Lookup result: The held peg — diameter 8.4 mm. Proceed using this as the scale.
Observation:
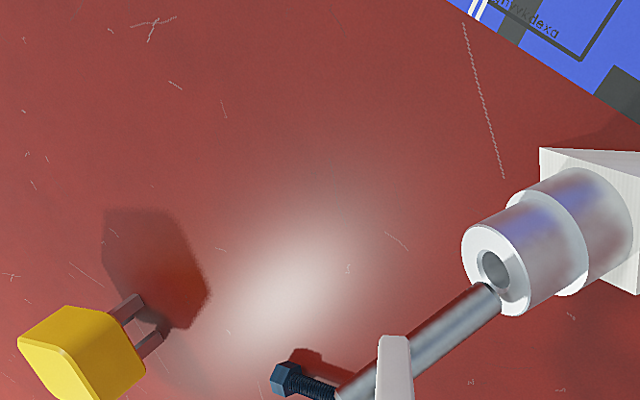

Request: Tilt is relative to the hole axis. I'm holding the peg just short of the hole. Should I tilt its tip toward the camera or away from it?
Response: Away from the camera.
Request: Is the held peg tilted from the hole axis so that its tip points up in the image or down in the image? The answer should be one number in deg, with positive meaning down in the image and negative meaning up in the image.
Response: -8
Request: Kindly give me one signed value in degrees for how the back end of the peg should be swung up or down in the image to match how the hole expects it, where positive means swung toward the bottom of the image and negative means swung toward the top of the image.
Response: -8°
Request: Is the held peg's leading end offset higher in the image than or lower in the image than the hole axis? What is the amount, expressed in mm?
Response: Lower, 4 mm
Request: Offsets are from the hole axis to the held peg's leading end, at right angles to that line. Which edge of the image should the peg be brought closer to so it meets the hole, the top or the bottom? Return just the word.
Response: top
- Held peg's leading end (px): (492, 293)
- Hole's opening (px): (492, 271)
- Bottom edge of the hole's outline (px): (503, 289)
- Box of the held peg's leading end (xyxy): [483, 282, 502, 305]
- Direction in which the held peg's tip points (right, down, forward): [0.80, -0.59, 0.13]
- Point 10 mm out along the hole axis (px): (456, 291)
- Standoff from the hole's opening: 2 mm
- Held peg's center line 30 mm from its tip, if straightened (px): (376, 360)
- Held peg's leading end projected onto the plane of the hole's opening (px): (501, 289)
